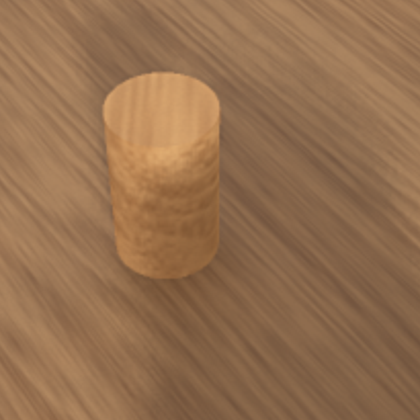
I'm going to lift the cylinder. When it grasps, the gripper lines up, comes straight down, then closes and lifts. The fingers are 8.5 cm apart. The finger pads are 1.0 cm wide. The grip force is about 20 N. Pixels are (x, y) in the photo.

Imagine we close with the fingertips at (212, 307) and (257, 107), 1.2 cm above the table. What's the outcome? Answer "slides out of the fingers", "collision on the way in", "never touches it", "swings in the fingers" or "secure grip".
slides out of the fingers
